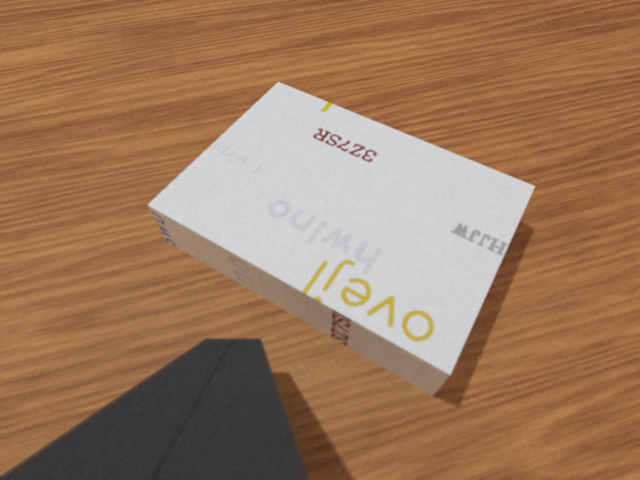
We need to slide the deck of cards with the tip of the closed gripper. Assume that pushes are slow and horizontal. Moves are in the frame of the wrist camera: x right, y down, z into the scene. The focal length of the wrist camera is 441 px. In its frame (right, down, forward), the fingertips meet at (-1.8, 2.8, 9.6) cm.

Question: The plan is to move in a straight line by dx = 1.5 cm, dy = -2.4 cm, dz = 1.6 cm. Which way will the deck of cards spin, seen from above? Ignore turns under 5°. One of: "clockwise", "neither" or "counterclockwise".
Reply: neither
